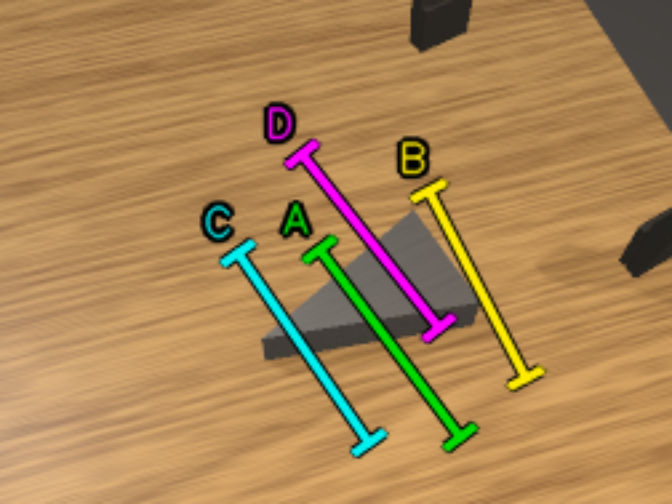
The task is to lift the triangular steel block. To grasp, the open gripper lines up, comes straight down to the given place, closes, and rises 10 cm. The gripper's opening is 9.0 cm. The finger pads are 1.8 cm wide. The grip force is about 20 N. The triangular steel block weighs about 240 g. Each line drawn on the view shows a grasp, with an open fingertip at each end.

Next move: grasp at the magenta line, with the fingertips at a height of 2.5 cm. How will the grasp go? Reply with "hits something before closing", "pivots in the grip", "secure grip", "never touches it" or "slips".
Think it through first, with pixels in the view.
Open fingertips: (301, 154) and (439, 327)
Way in: clear.
Between the pads: nothing. They close 0.8 cm short of it.
Answer: never touches it
